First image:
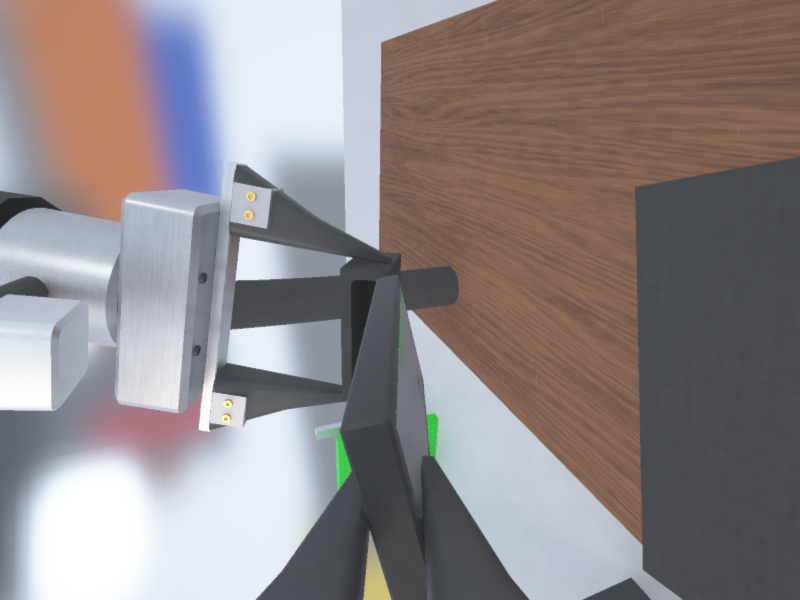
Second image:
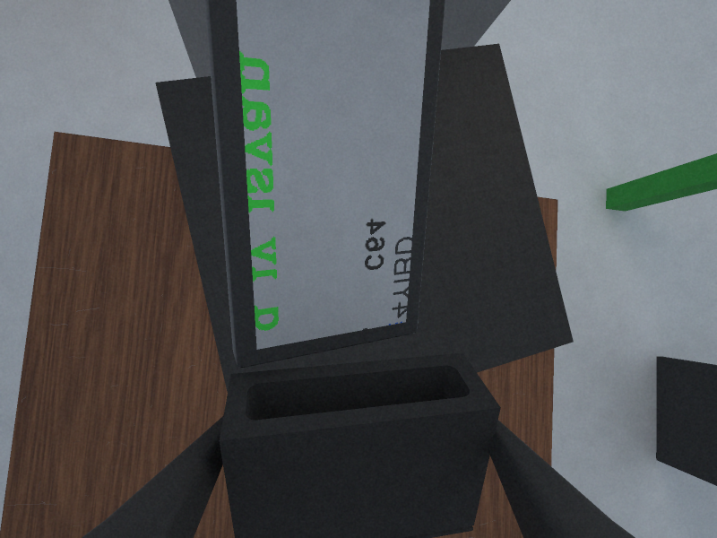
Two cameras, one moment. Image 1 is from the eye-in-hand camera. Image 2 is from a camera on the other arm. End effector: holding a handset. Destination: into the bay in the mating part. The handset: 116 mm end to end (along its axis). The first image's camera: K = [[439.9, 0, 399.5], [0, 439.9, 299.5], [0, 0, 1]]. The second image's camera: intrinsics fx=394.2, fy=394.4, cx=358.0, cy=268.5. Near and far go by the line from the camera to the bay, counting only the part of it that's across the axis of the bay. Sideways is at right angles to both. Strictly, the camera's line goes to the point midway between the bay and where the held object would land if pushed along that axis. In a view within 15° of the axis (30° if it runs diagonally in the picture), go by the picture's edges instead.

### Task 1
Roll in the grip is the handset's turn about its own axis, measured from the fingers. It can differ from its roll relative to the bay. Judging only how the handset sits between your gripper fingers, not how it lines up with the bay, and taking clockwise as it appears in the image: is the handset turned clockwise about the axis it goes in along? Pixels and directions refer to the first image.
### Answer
No
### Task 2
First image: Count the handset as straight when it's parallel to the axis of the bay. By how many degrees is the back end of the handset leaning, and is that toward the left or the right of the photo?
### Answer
6°, toward the right.
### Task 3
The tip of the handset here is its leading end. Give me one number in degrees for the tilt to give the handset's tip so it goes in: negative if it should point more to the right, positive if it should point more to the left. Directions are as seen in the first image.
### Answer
-6°
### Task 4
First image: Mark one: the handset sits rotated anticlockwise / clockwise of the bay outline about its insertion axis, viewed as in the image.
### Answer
anticlockwise
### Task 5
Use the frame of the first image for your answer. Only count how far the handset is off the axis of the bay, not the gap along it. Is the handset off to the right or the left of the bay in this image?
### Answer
The right
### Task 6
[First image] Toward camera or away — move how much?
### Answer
11.5 mm away from the camera.
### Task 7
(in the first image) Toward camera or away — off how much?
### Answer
11.5 mm toward the camera.
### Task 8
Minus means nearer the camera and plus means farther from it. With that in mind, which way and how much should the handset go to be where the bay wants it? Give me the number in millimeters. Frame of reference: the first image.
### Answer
+11.5 mm
